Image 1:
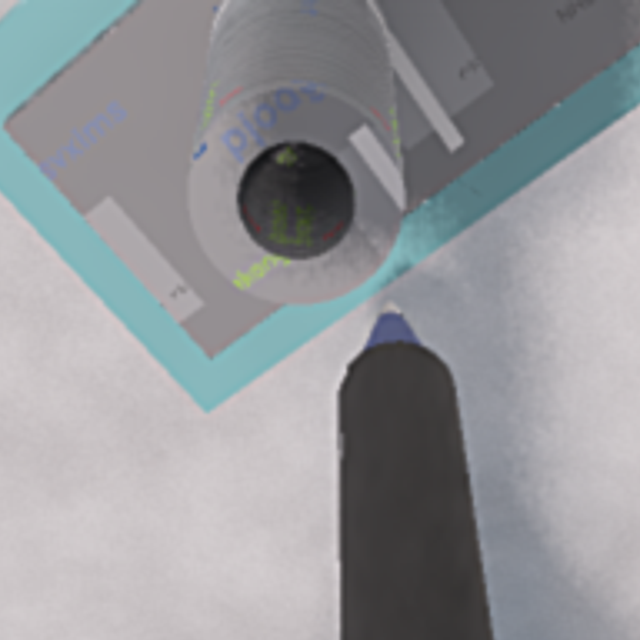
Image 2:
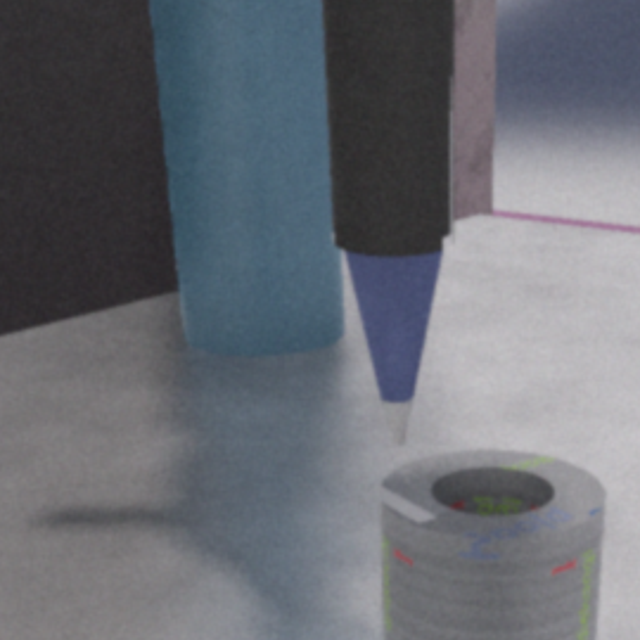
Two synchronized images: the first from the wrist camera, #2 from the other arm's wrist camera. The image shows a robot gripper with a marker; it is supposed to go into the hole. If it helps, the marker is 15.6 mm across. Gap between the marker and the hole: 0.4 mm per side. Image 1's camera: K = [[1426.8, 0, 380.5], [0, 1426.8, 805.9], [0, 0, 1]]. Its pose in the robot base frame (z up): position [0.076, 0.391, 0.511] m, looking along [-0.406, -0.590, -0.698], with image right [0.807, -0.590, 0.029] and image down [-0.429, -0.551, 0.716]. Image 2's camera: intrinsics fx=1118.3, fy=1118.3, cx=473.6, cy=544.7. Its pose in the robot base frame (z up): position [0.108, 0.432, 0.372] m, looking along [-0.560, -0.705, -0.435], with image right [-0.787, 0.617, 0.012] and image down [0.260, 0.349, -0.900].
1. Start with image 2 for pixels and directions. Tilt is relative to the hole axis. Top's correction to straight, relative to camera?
3° away from the camera.
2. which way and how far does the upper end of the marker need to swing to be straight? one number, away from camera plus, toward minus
+3°
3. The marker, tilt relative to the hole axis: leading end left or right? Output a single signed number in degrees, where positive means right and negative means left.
0
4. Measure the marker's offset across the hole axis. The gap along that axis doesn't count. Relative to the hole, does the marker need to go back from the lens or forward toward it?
Forward toward the lens, 14.7 mm.
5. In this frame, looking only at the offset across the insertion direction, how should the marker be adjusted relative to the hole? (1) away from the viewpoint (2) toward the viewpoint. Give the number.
2
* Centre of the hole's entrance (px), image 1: [296, 202]
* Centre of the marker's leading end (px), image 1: [389, 306]
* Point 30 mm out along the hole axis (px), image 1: [293, 305]
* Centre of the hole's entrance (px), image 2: [492, 490]
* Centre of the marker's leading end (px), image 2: [398, 444]
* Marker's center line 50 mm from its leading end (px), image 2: [389, 63]
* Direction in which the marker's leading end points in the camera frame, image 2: [-0.01, 0.87, 0.49]
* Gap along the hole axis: 0.8 mm
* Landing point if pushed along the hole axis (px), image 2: [398, 449]
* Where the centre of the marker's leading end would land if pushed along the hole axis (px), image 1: [389, 303]
